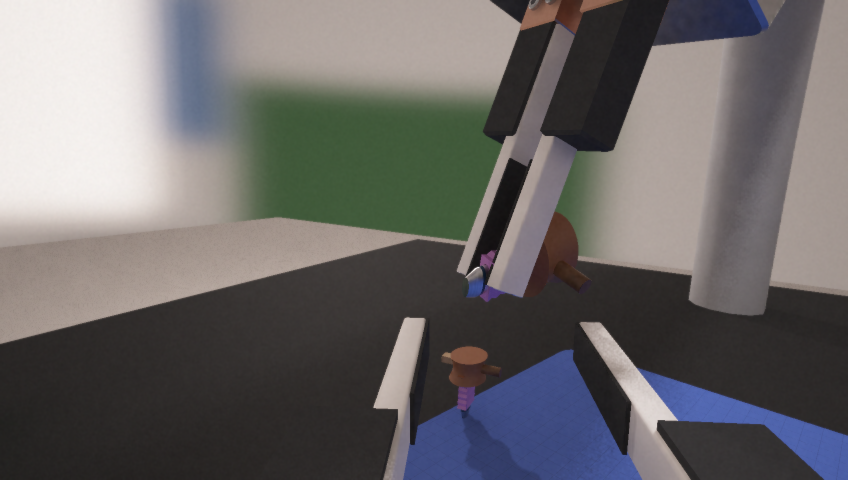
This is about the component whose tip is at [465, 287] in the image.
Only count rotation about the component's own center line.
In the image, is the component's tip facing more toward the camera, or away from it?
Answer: Toward

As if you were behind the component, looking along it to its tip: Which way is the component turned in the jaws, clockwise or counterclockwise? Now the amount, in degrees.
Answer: 22.2° counterclockwise
